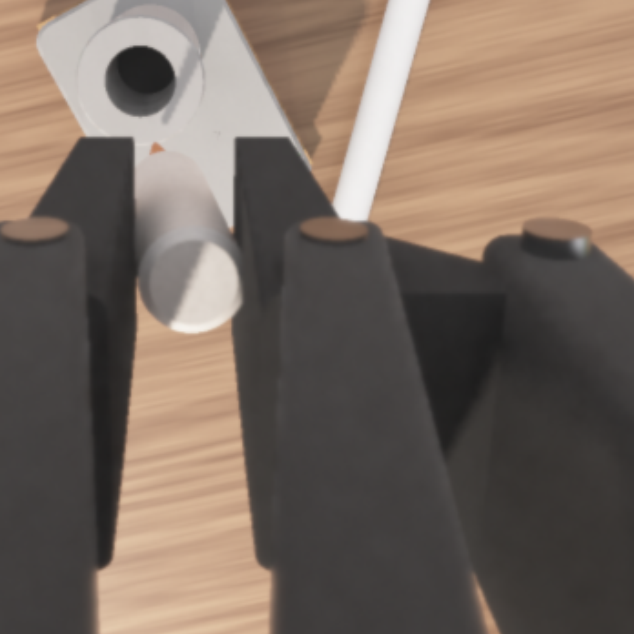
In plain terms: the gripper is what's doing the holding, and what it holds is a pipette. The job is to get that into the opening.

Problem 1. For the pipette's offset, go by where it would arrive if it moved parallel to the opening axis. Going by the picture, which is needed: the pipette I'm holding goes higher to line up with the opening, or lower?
higher
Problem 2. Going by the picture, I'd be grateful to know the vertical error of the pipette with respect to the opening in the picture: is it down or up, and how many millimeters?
Down, 9.8 mm
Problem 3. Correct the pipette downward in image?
No
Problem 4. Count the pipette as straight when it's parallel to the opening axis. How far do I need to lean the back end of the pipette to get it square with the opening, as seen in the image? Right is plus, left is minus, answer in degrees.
-4°
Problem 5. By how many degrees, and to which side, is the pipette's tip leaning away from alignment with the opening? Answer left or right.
4 degrees, left
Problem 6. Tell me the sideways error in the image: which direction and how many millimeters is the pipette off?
Right, 2.4 mm
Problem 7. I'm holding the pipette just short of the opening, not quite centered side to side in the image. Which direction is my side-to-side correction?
Leftward.
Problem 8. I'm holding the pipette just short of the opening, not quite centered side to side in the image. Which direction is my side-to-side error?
Rightward.
